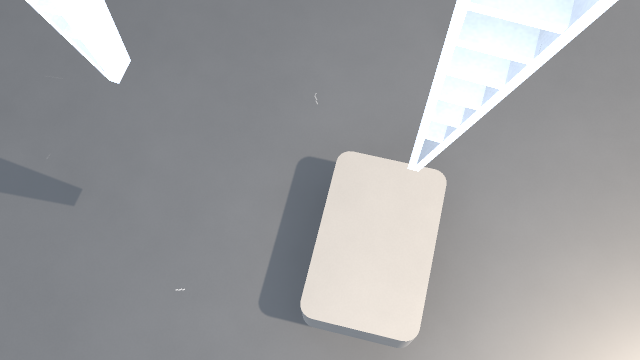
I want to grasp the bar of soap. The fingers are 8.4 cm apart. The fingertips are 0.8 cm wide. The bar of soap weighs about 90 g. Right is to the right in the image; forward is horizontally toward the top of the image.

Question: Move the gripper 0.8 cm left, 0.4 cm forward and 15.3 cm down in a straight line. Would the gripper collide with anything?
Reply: Yes
